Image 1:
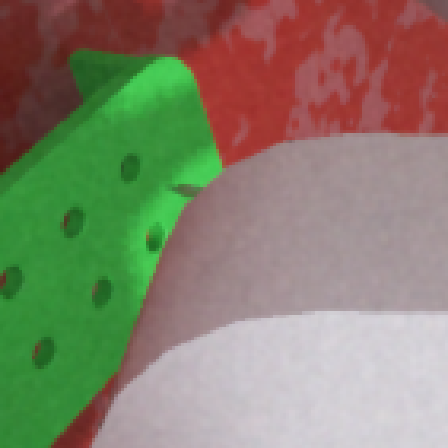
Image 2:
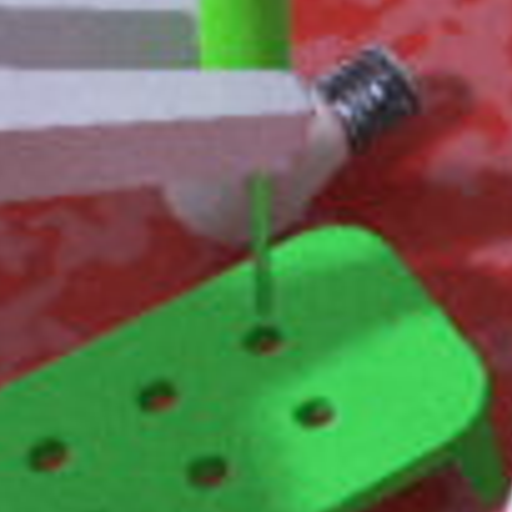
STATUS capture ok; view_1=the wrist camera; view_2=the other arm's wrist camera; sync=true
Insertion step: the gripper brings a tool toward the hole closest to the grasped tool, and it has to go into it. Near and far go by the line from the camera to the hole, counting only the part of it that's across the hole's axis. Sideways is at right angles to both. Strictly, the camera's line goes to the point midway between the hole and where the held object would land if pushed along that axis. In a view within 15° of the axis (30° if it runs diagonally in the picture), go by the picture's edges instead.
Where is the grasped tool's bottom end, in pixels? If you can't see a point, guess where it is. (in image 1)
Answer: (167,187)

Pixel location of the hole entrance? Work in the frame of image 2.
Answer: (263,338)

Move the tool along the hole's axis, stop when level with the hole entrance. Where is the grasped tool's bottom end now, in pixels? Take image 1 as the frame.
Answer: (138,181)

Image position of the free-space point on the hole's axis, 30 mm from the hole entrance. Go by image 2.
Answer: (201,167)

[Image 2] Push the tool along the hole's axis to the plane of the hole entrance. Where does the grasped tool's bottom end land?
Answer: (275,350)

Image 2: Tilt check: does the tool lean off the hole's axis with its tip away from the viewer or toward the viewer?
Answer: Away

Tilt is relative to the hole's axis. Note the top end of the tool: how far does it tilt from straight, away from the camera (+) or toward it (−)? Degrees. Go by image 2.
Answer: -5°

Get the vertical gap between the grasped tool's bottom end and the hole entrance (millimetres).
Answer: 5.5 mm

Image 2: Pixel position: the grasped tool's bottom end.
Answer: (265,321)

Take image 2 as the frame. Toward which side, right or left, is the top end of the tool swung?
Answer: right

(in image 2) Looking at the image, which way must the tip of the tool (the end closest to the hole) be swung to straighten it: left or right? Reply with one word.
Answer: right

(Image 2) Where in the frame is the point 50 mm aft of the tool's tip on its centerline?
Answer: (243,19)

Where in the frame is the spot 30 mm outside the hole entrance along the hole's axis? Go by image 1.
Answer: (302,202)

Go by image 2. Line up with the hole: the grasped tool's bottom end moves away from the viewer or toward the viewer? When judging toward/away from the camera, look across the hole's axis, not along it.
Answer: Away

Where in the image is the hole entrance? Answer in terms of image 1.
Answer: (132,168)
